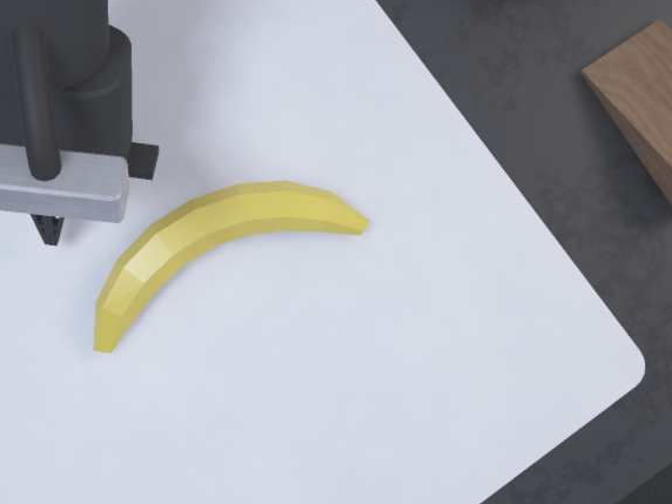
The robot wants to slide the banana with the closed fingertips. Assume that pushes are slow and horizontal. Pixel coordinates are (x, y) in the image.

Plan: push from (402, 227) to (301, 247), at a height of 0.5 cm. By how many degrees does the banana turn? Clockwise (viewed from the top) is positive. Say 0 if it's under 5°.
0
